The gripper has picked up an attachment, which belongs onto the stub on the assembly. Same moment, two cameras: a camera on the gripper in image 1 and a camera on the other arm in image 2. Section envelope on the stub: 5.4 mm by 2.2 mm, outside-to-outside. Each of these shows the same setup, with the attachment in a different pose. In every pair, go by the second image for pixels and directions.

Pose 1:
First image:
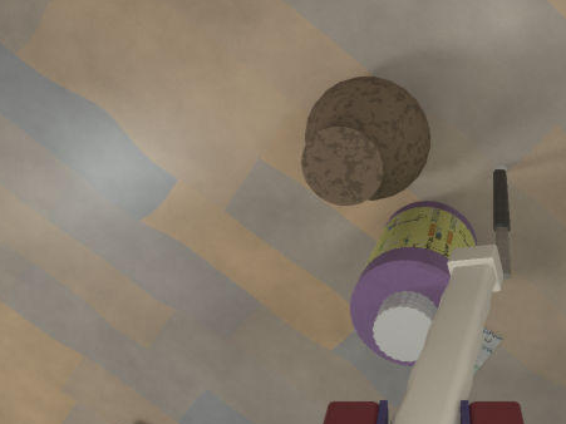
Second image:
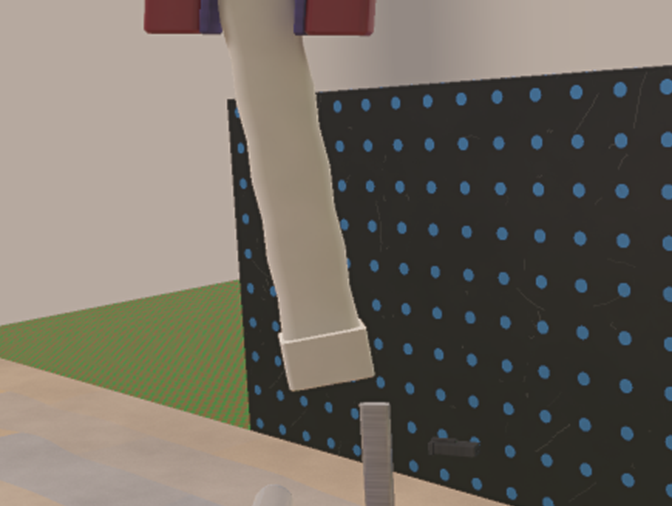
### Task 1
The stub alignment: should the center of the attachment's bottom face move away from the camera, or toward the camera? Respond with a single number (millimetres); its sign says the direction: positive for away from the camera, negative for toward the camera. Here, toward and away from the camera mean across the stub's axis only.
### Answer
-8.2

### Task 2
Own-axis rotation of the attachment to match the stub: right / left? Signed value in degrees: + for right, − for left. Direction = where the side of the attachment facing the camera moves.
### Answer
-14.2

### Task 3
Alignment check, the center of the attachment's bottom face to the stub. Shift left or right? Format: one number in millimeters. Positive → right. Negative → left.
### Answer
+7.7

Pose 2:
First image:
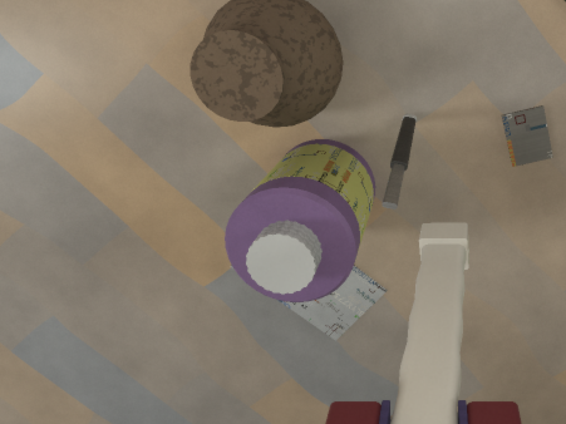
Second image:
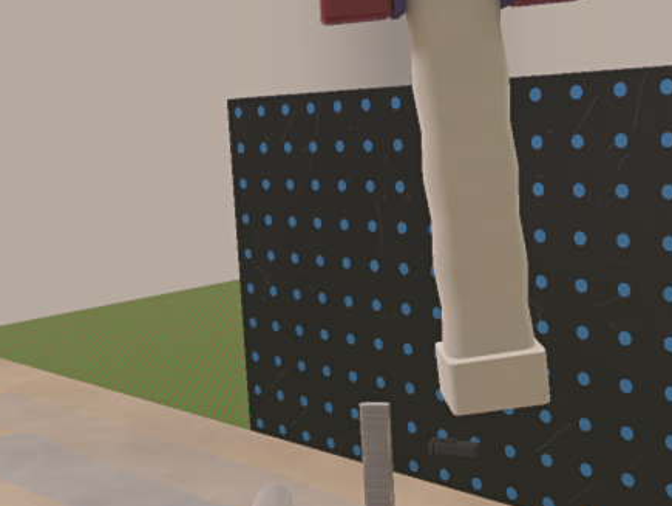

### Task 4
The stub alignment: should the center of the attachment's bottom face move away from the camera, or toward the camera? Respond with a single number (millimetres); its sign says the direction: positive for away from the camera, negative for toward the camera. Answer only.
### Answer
+8.6

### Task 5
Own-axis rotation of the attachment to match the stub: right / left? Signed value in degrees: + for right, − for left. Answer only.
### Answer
-14.8

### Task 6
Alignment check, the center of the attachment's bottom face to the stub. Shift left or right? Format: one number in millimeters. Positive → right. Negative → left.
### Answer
-20.1

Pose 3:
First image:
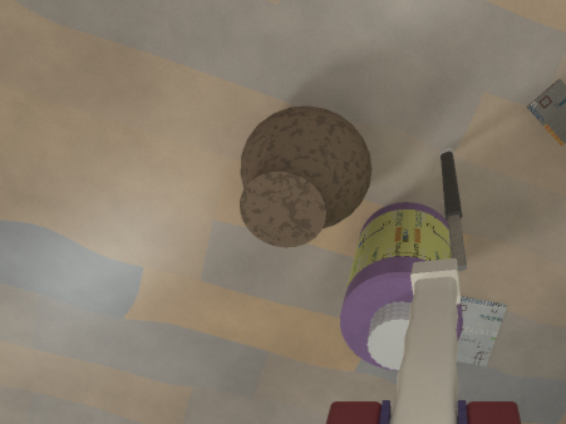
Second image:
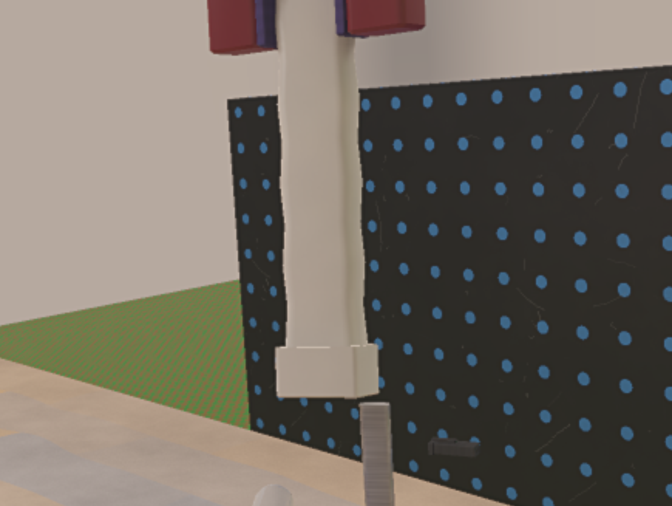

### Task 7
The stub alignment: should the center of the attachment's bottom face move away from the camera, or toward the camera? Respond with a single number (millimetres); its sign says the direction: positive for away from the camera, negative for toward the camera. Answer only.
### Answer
-2.0

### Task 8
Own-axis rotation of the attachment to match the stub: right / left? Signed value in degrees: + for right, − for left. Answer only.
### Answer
+10.6

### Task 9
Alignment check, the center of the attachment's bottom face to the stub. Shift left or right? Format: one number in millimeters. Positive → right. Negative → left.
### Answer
+8.2

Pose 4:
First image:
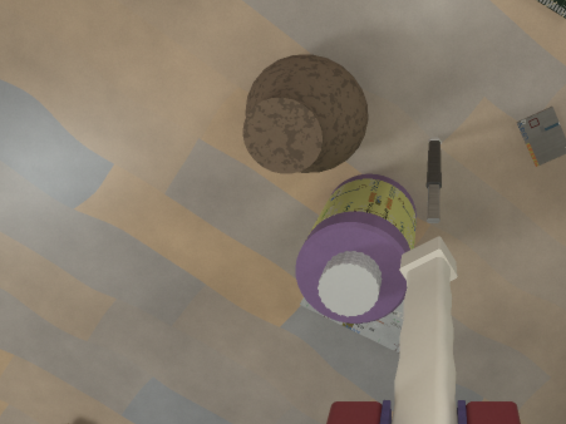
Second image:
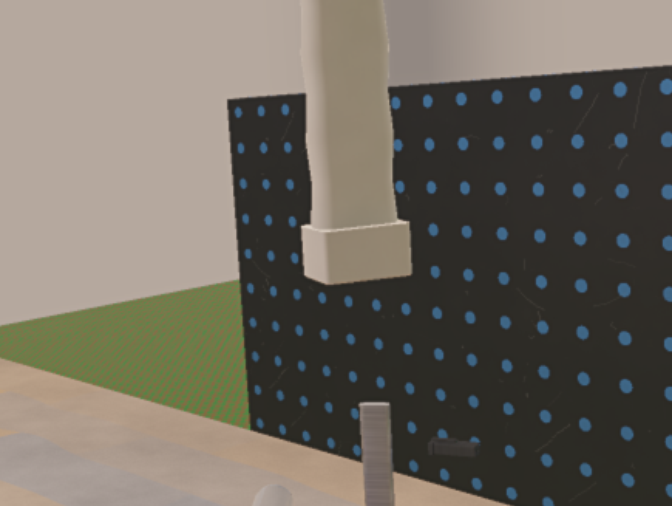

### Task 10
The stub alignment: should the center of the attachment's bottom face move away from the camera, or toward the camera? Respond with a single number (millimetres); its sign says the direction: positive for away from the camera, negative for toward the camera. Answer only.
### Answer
+2.7

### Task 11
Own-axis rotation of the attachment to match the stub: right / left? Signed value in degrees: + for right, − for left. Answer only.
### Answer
-29.2

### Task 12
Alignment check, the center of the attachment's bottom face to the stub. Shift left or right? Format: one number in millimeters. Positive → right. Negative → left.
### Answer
+1.8
